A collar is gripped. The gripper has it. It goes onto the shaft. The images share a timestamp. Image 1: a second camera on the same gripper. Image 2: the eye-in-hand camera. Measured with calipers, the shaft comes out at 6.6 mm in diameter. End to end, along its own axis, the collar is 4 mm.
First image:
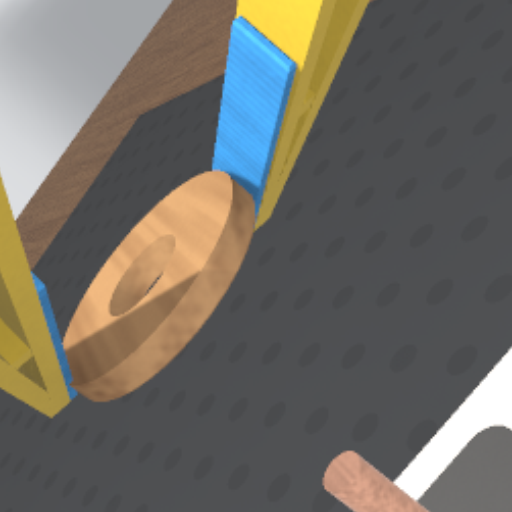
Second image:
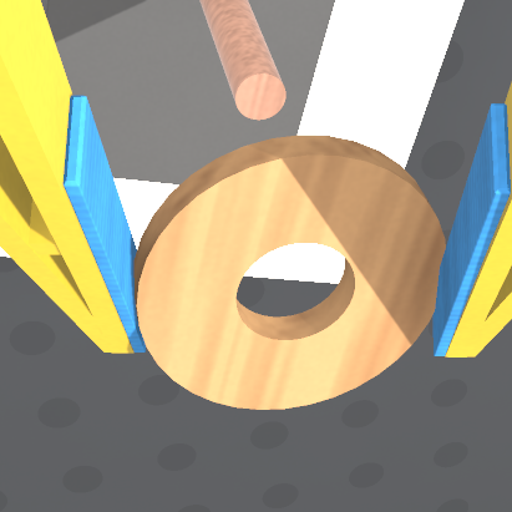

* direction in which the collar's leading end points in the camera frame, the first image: [0.74, 0.56, 0.37]
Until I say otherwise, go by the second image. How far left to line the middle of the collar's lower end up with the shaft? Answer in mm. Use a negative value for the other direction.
-3.9
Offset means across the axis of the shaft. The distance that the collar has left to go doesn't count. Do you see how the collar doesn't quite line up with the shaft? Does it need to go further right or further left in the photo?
It needs to go further right.
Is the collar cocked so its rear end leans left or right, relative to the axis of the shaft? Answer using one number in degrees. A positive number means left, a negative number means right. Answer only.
-1
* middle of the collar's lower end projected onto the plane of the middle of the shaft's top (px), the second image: [229, 100]
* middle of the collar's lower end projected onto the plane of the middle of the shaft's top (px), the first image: [356, 446]
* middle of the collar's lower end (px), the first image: [165, 293]
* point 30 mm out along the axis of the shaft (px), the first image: [183, 348]
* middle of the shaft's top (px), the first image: [341, 471]
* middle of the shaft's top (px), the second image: [260, 97]
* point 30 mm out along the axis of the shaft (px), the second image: [312, 230]
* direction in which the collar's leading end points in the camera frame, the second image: [-0.25, -0.65, 0.72]
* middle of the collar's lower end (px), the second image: [287, 270]
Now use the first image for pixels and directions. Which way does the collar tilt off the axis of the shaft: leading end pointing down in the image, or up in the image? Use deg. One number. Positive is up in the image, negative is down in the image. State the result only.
1
